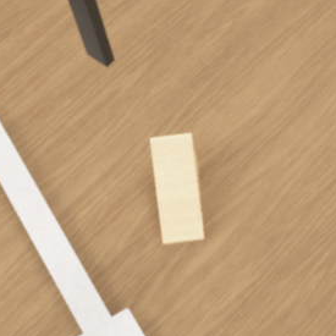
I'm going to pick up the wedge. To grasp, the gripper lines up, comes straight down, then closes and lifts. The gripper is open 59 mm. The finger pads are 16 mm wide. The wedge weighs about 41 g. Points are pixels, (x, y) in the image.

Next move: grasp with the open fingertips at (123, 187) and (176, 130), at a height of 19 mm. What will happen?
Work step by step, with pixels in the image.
Way in: clear.
The fingers overlap it by 24 mm from their tips.
They meet a corner or a slope.
That's too steep for friction to hold.
Answer: It slips out as the fingers close.
